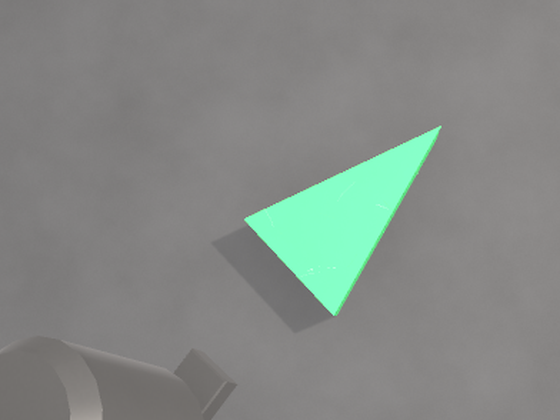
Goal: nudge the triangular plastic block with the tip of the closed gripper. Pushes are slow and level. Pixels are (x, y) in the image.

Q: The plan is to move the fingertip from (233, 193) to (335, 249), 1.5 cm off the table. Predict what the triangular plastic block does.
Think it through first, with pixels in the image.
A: In the image, it goes mostly right.
The center of mass is at (341, 224).
The push's line passes below the center of mass.
Pushing right, below the center of mass, turns it counterclockwise.
Answer: It slides, and turns counterclockwise by about 35° (seen from above).
